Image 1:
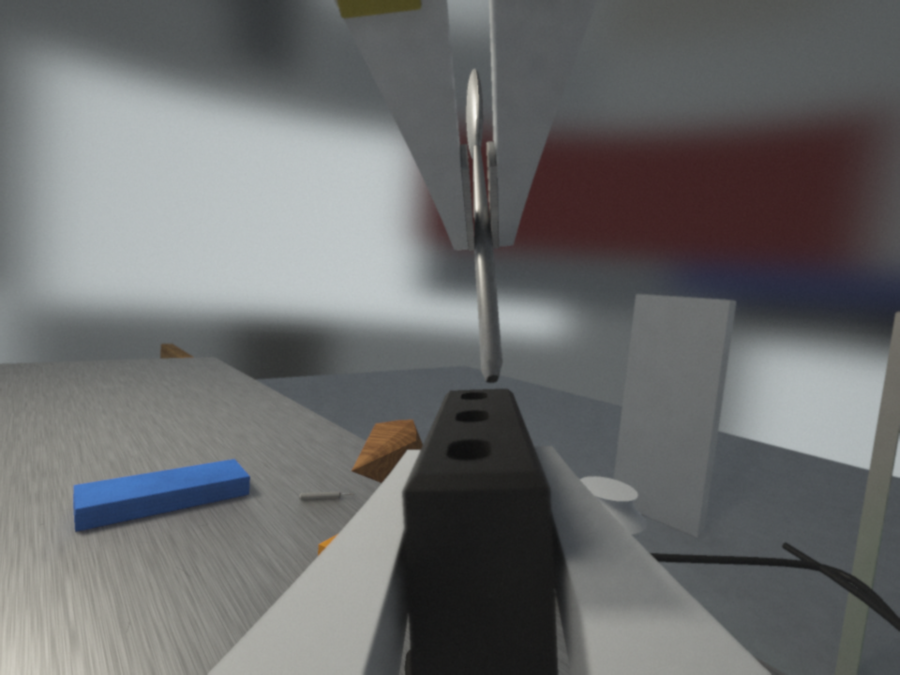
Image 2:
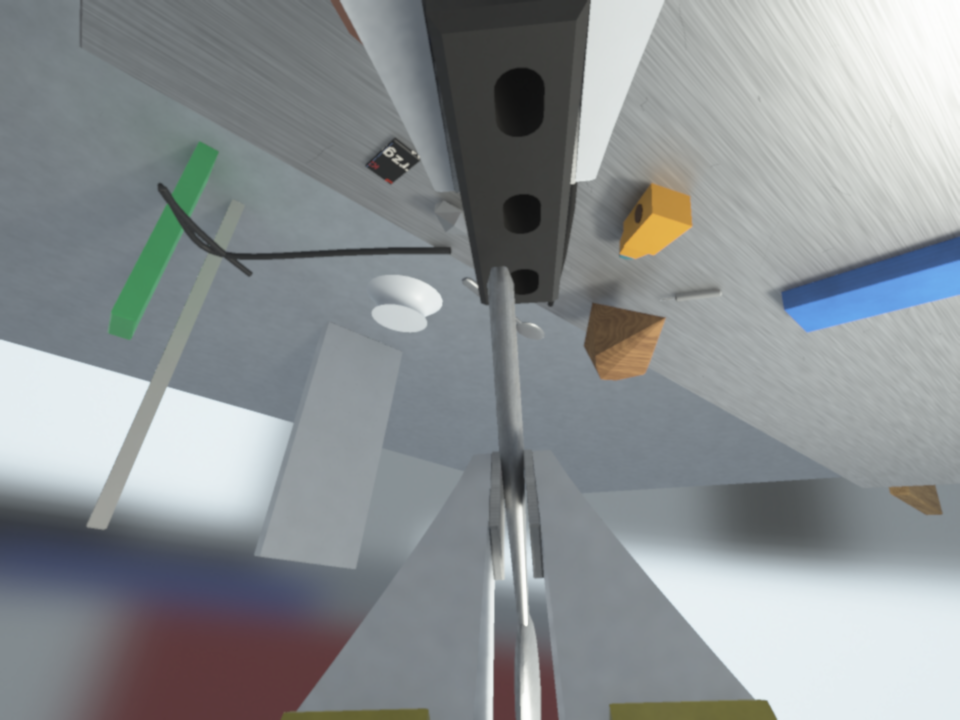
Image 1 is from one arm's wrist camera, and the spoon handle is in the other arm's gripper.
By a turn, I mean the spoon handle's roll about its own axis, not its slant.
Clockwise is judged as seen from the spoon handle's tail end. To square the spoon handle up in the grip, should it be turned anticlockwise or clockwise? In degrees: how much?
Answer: clockwise, 8°
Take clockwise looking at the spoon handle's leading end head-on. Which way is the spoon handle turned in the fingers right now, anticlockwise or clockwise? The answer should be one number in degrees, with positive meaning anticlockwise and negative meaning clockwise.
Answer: -8
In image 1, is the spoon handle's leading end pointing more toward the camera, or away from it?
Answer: toward
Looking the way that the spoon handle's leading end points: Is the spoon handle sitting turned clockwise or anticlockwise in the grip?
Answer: anticlockwise
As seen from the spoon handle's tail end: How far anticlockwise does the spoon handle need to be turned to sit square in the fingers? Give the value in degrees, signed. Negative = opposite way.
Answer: -8
